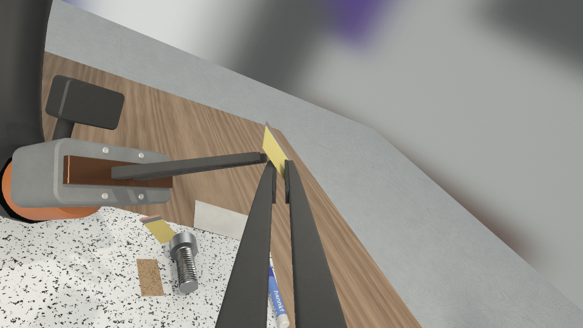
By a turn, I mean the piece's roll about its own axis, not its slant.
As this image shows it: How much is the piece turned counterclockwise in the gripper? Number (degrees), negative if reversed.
32
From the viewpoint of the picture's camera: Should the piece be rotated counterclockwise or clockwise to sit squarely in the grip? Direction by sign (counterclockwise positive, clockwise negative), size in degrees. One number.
-32
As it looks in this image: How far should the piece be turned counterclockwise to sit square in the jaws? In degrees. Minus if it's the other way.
-32
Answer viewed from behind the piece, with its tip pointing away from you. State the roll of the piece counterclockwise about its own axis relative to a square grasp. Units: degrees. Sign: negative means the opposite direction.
32
